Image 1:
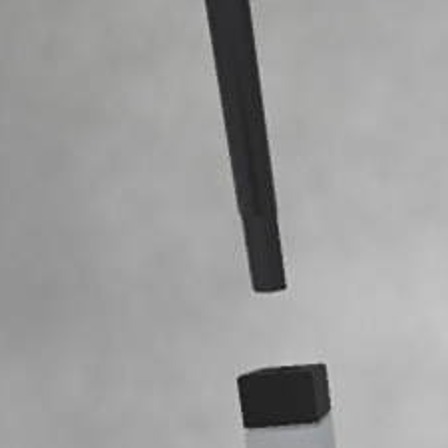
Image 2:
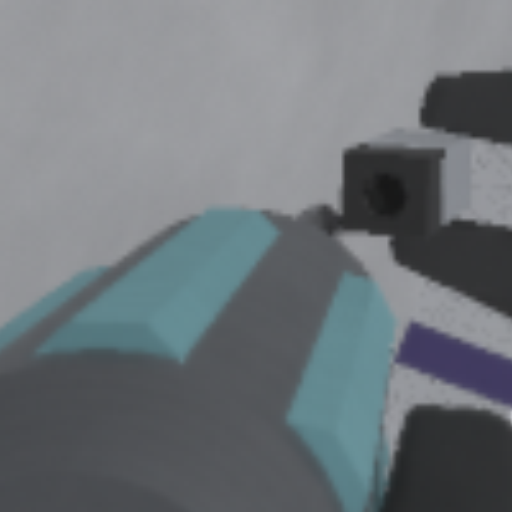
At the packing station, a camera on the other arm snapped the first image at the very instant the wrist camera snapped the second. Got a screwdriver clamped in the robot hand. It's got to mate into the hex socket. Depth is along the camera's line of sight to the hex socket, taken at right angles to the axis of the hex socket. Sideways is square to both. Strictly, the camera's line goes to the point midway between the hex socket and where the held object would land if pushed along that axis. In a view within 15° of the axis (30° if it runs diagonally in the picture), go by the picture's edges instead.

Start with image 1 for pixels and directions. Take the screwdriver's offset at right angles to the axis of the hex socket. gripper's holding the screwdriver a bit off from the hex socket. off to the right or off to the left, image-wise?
to the left

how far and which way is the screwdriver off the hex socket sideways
1 mm left

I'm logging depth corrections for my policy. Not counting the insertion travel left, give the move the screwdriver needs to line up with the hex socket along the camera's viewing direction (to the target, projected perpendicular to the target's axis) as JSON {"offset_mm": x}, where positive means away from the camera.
{"offset_mm": -4}

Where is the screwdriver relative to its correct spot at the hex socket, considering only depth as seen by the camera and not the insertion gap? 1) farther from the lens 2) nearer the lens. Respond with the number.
1

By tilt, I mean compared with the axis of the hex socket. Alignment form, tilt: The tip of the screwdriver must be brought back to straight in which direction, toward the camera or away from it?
The tip must be brought back 13° toward the camera.
